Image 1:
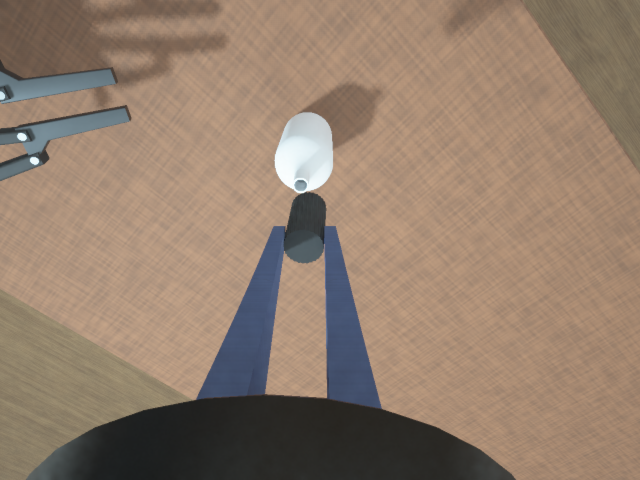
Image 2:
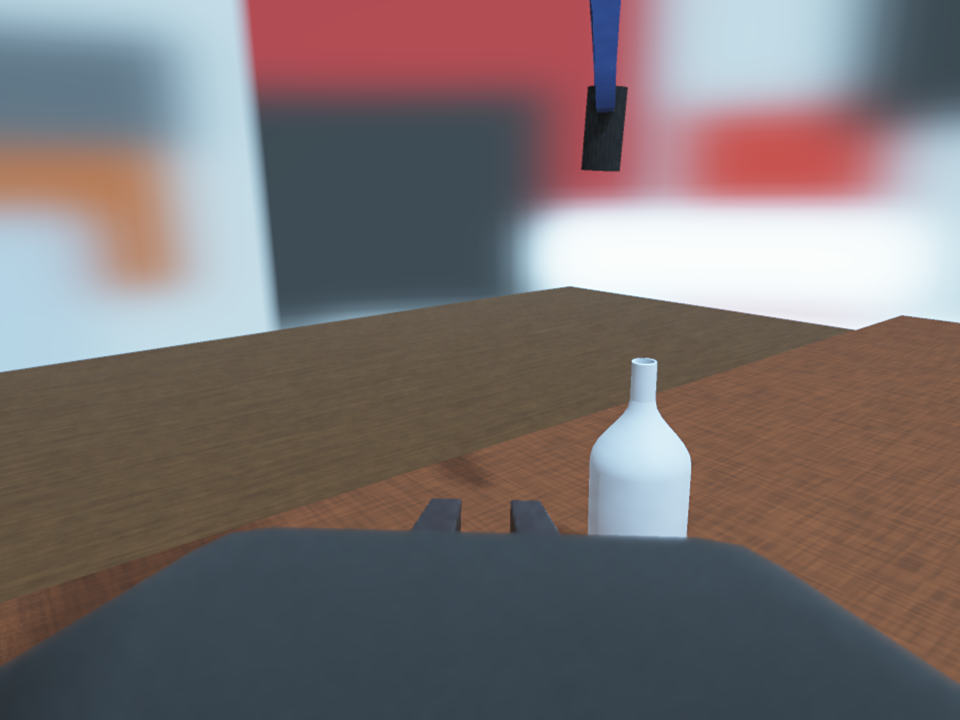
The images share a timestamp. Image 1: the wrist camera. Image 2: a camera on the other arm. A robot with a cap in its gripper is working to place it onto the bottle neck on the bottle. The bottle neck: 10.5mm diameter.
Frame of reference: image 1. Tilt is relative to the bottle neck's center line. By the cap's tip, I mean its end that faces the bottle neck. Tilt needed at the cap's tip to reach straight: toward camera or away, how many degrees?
Away, 4°
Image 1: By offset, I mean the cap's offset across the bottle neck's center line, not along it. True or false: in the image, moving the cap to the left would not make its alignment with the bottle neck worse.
True
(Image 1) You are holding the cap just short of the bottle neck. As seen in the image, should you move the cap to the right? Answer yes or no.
No
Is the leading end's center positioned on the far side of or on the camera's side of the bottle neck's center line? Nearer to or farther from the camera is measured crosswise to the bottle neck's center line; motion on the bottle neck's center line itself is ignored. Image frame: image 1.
camera's side
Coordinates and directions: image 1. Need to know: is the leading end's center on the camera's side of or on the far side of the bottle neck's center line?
camera's side
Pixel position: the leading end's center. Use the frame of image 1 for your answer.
(308, 207)
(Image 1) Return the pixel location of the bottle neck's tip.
(300, 185)
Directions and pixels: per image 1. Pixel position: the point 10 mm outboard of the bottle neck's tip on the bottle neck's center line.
(299, 191)
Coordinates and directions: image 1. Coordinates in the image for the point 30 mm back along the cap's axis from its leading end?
(303, 244)
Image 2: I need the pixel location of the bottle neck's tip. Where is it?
(644, 361)
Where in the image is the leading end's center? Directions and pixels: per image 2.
(600, 170)
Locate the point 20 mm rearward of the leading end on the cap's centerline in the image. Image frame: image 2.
(604, 119)
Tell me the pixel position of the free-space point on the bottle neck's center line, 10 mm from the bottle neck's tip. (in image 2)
(645, 338)
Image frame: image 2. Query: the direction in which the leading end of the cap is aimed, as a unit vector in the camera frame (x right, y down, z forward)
[-0.04, 0.95, 0.30]
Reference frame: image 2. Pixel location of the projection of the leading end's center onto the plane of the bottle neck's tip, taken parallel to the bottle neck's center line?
(595, 355)
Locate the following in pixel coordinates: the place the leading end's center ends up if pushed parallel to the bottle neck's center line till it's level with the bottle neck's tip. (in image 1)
(313, 154)
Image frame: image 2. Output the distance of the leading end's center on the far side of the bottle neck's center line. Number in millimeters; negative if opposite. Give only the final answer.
7
